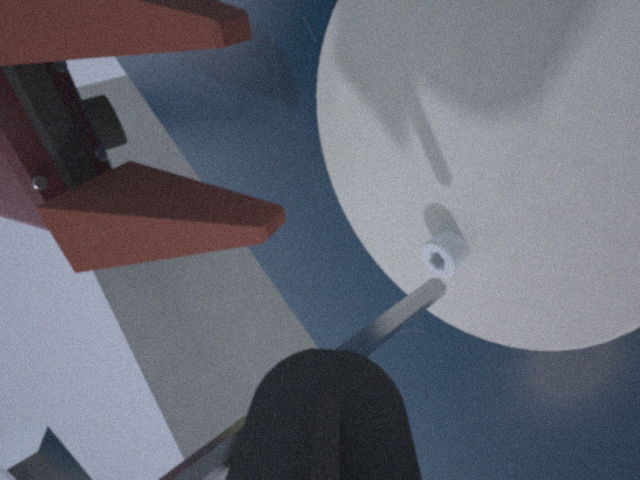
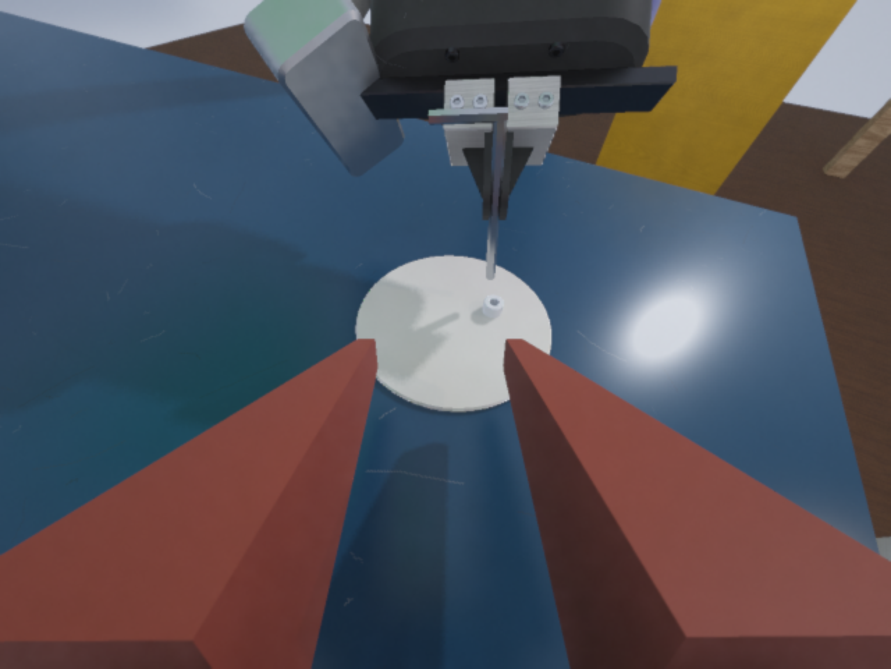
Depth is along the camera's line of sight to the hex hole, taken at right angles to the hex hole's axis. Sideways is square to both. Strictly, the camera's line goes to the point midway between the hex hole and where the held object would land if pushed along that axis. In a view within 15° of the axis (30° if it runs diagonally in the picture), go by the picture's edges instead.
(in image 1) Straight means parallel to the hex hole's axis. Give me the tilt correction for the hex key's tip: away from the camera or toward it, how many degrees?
Toward the camera, 7°
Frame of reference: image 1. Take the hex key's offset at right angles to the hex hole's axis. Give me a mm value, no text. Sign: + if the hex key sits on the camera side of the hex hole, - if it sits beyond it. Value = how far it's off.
6.2
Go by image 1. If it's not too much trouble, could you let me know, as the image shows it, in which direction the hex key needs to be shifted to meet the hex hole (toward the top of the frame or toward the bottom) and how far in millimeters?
Toward the top of the frame, 4.7 mm
